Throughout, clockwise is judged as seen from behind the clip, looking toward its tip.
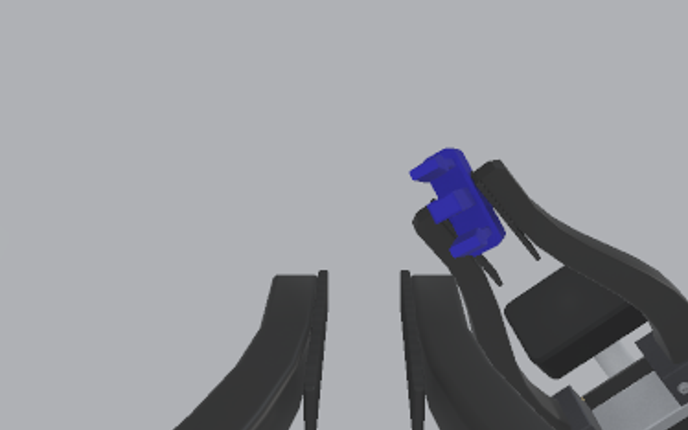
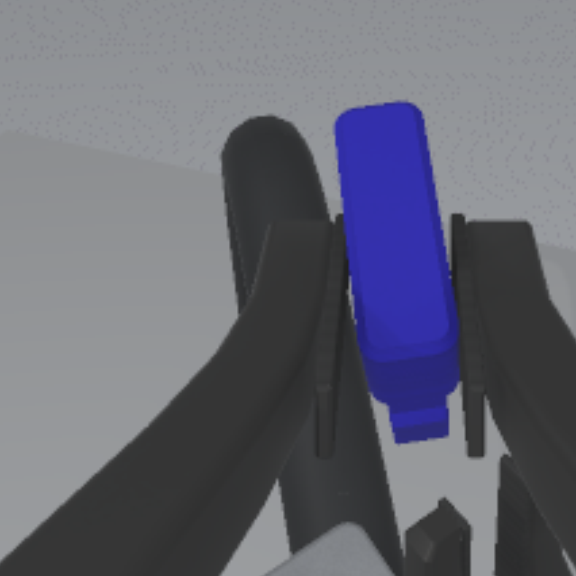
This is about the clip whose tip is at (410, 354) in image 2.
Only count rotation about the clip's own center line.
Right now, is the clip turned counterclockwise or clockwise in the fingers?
Counterclockwise
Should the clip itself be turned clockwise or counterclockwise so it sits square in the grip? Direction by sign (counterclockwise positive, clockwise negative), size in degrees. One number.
-8
